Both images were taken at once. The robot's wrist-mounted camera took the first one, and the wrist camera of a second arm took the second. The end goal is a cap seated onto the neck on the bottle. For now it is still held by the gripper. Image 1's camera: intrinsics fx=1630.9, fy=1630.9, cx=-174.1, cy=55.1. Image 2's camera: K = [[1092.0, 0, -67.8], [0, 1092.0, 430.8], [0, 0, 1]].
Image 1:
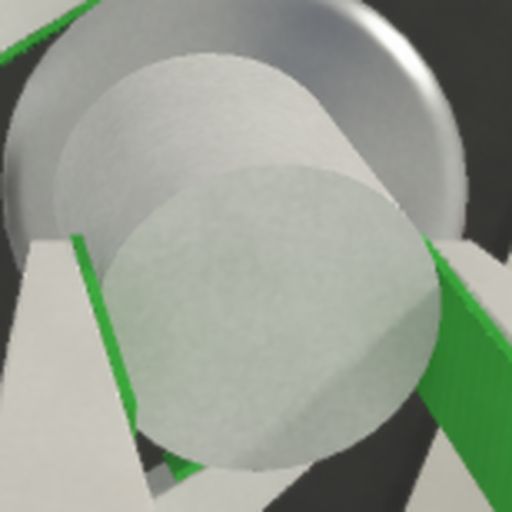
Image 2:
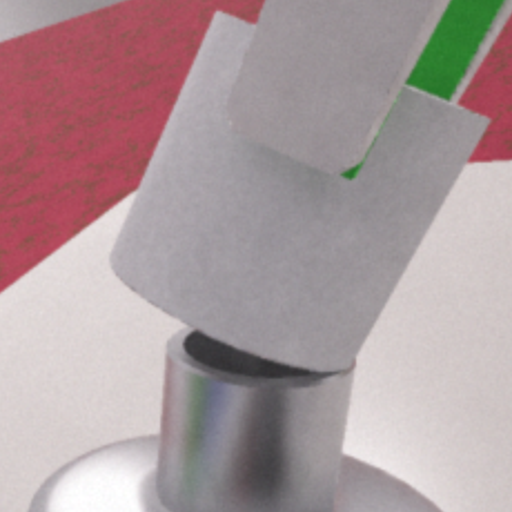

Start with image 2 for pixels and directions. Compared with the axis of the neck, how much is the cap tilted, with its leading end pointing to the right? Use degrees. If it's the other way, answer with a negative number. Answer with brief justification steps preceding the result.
Leading end at (227, 308)
10 mm back along its center line: (276, 211)
If it were straight, that would be at (237, 205)
The difference has a component of 38.8 px to the right
At about 11.27 px/mm, that's 38.8 / 11.27 = 3.4 mm
Its rear end leans asin(3.4 / 10) = 20° that way, so its leading end points to the left
Final answer: -20
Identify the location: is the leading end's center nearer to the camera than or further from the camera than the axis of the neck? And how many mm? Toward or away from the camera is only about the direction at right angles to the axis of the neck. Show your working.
Leading end at (227, 308), neck at (259, 347)
Gap along the axis ≈ 4.8 mm
Pushed straight on, it lands at (223, 354)
Its miss has a component of 9.5 px nearer to the camera
Scale that way ≈ 3.78 px/mm
Offset = 9.5 / 3.78 = 2.5 mm
Final answer: Nearer, 2.5 mm
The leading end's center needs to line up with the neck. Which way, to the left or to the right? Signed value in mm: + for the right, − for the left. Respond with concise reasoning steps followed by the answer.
Leading end at (227, 308), neck at (259, 347)
Gap along the axis ≈ 4.8 mm
Pushed straight on, it lands at (223, 354)
Its miss has a component of 35.5 px to the left
Scale that way ≈ 10.51 px/mm
Offset = 35.5 / 10.51 = 3.4 mm
Final answer: 3.4
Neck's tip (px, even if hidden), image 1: (235, 213)
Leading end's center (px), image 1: (198, 189)
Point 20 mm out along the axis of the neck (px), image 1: (246, 244)
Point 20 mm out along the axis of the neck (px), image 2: (282, 143)
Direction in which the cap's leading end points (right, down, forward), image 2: [-0.33, 0.84, 0.42]
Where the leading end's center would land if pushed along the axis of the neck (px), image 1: (197, 183)
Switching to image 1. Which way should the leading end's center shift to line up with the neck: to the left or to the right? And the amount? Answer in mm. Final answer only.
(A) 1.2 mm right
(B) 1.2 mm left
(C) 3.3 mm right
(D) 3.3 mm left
C
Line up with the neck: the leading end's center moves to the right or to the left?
Right
